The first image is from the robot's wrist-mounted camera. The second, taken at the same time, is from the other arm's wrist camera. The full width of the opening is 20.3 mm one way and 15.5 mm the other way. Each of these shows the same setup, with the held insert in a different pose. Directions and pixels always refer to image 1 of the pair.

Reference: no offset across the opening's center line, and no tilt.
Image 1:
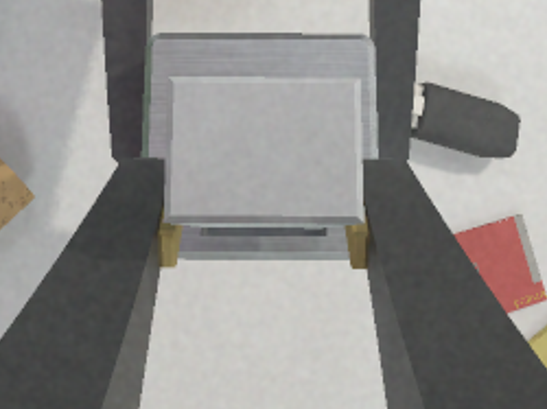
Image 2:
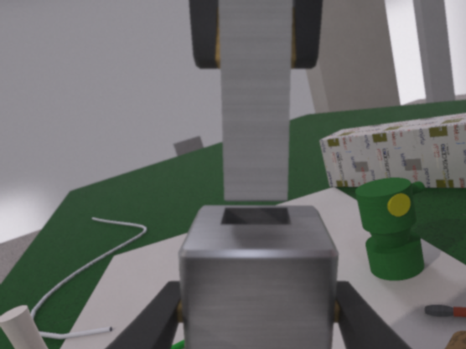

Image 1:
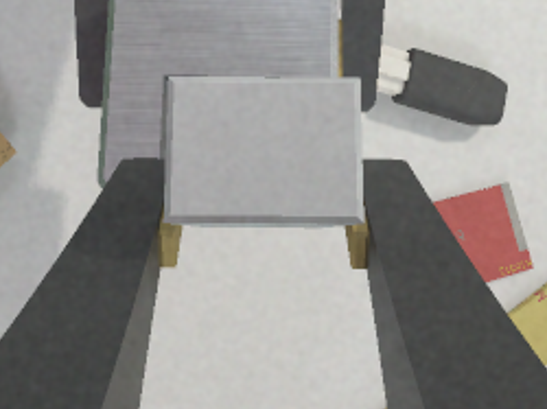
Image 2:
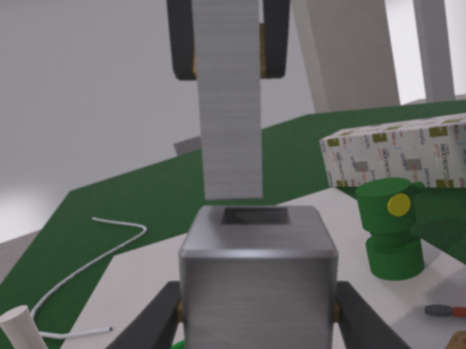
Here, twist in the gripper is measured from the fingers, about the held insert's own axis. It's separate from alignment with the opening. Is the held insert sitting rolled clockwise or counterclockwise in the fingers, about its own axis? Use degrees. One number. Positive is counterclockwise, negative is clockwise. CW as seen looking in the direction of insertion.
0.0

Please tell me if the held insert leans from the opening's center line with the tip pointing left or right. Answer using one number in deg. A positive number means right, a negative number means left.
-1.2

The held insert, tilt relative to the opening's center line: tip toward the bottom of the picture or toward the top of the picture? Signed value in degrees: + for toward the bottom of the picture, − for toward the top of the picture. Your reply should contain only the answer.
-0.1

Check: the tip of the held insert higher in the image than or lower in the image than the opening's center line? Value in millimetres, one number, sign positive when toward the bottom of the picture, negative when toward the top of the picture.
10.0
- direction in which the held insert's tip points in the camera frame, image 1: [0.01, 0.28, 0.96]

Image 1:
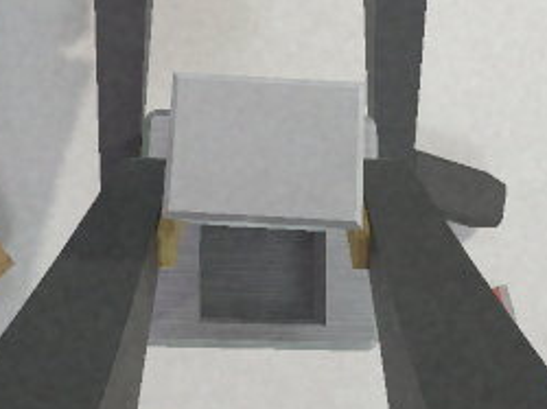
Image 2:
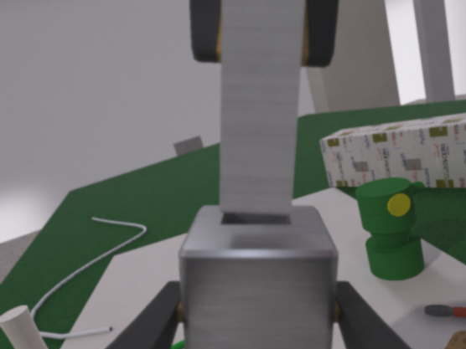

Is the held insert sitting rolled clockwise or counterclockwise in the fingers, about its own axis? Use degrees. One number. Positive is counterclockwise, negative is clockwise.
-2.8

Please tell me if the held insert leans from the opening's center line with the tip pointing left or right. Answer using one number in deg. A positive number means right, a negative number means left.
2.3

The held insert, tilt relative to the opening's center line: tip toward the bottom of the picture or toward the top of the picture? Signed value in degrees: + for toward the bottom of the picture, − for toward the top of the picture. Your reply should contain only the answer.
-2.3

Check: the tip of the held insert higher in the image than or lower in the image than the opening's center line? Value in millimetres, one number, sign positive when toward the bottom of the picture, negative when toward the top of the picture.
-12.9
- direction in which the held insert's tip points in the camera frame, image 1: [0.01, 0.28, 0.96]

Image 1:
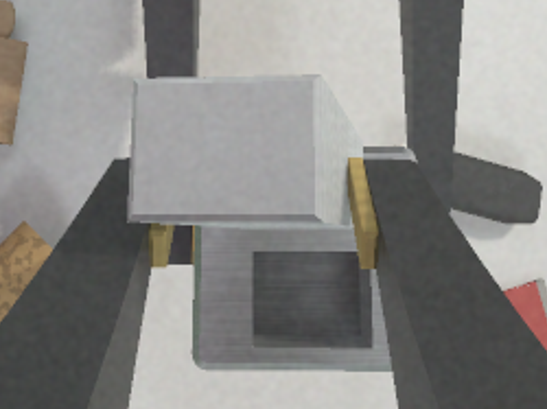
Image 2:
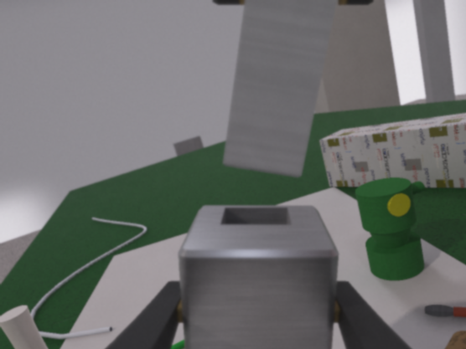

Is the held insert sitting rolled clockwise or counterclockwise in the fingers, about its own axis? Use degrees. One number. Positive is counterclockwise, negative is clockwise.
0.0

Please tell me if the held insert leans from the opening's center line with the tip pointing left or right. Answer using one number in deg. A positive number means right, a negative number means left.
9.2

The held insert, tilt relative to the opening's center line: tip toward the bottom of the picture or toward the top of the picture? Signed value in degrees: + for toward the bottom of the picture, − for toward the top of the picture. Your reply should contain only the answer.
0.2

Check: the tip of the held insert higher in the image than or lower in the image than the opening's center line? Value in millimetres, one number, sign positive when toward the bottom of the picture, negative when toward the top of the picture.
-17.9
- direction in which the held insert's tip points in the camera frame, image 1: [0.17, 0.28, 0.95]

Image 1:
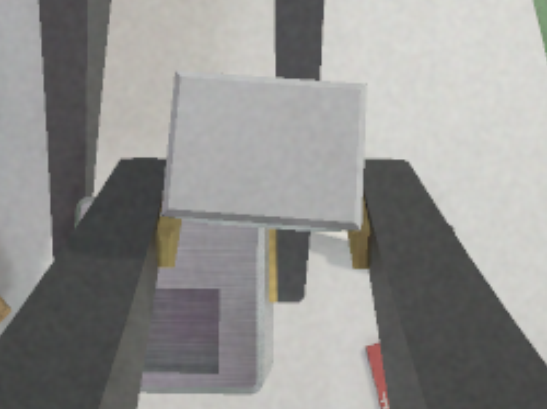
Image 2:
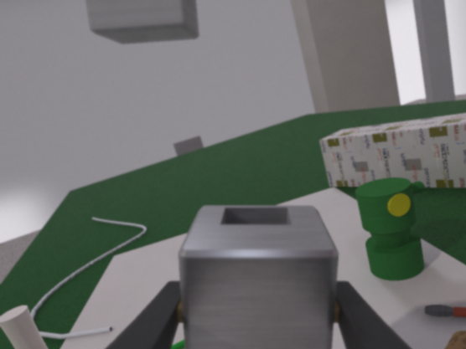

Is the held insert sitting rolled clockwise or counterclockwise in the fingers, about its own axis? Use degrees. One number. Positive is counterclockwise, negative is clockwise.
-3.8

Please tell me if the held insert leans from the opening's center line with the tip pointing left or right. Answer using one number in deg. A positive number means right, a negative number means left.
-3.0

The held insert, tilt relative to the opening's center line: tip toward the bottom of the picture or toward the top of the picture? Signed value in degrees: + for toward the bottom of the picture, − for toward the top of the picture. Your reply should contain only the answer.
-2.6

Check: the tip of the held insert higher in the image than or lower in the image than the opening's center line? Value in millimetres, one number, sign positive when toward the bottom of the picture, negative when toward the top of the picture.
-23.6
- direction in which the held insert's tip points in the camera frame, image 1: [0.01, 0.28, 0.96]

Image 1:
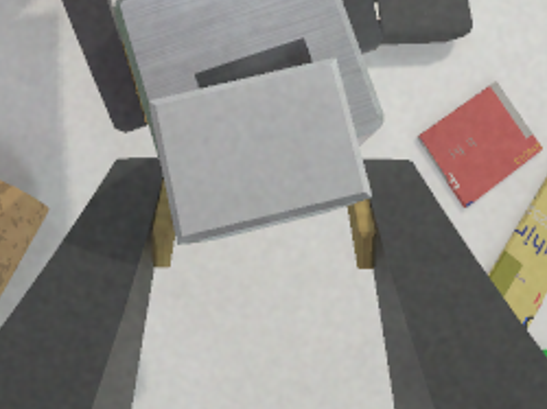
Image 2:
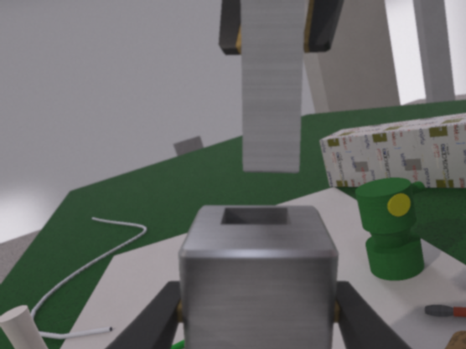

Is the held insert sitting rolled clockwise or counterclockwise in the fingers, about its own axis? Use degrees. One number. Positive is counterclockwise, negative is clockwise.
13.5

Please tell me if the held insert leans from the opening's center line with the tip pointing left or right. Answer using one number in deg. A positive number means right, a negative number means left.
0.0

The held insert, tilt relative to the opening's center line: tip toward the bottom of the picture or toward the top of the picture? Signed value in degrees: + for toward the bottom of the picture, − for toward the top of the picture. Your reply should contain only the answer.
0.0

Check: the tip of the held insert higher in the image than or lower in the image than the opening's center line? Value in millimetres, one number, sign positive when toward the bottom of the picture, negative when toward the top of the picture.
15.2
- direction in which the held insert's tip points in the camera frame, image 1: [0.01, 0.28, 0.96]
